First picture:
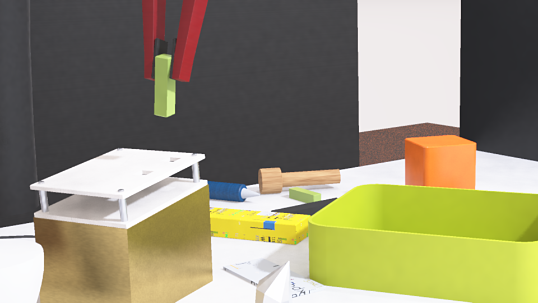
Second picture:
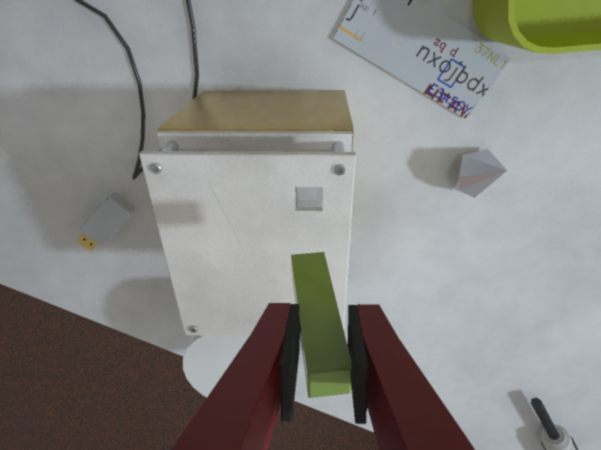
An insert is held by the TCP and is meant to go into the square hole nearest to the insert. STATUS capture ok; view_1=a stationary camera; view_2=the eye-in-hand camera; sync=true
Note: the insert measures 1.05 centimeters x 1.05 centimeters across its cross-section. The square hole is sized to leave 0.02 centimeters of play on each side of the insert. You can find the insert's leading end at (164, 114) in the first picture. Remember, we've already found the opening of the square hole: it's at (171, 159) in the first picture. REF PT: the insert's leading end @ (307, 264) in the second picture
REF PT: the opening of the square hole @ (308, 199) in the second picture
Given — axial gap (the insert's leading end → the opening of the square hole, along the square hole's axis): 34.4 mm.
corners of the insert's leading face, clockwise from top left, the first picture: (155, 114), (162, 111), (173, 114), (166, 117)
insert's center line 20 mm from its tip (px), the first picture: (165, 87)
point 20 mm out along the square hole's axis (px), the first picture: (168, 132)
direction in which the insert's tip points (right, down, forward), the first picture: [-0.06, 0.94, 0.33]
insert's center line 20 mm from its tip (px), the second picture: (316, 311)
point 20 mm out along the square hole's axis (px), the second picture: (307, 229)
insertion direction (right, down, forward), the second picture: [0.05, -0.56, 0.83]
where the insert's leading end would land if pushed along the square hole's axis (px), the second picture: (310, 207)
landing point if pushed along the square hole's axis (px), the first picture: (169, 160)
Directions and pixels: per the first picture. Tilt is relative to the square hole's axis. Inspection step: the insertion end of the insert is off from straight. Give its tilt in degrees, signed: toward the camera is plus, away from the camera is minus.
-5.7°
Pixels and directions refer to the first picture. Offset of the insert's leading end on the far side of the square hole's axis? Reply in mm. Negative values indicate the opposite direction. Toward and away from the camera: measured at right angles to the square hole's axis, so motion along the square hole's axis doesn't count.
-3
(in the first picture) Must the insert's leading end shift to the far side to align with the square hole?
yes
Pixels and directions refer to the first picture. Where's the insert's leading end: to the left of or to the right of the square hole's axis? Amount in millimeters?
2 mm left
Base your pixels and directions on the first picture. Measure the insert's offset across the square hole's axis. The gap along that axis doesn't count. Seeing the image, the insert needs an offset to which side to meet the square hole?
The right
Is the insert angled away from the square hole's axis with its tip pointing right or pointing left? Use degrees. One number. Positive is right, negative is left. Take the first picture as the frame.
-6.8
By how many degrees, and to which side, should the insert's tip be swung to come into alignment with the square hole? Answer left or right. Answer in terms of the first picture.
6.8 degrees, right
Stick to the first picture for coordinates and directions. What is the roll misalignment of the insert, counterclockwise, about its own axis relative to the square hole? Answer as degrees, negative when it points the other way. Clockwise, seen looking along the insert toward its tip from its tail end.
1.0
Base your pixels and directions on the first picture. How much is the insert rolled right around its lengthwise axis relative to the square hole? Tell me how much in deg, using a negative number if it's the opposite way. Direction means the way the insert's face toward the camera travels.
1.0
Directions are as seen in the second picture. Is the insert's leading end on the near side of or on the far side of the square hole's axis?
far side
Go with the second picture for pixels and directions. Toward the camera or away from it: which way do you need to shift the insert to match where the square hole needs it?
Toward
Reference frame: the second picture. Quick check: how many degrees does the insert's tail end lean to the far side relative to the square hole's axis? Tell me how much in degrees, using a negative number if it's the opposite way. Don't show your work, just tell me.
0.2
